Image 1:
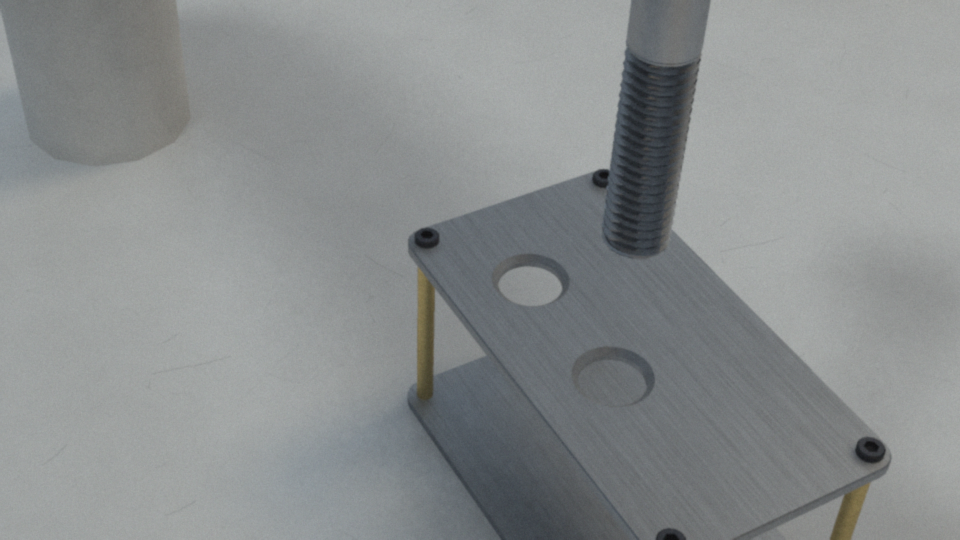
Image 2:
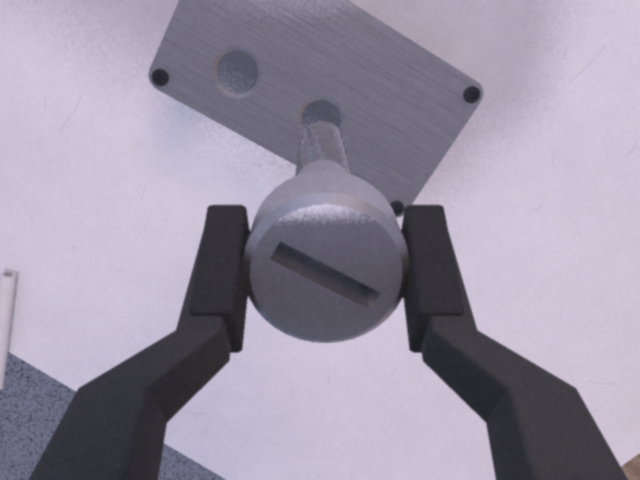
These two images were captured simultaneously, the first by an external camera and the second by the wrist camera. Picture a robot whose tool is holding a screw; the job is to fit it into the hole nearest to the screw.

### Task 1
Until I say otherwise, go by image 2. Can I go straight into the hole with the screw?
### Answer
Not yet. Shift the screw 0.9 mm down in the image. Then push it straight in.
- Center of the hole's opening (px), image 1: (613, 376)
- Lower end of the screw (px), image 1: (635, 238)
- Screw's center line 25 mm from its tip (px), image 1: (648, 151)
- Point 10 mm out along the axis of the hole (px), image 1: (617, 347)
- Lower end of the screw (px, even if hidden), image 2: (321, 142)
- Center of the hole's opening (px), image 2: (321, 120)
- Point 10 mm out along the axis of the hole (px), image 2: (321, 125)
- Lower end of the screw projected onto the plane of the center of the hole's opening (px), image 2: (321, 118)
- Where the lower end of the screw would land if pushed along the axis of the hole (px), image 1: (615, 374)
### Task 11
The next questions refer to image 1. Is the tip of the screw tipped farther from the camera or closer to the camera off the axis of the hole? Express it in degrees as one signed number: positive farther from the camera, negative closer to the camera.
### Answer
0
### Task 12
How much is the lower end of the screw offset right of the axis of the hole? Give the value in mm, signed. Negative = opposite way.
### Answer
+0.5
